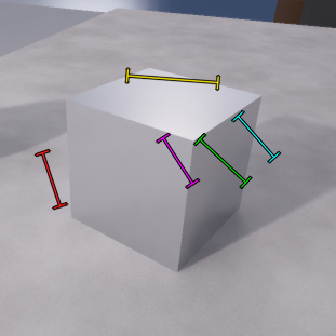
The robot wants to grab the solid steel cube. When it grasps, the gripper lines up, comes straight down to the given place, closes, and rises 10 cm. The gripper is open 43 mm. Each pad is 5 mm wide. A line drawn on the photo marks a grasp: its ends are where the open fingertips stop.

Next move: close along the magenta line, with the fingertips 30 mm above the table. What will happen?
A finger hits the solid steel cube on the way in.
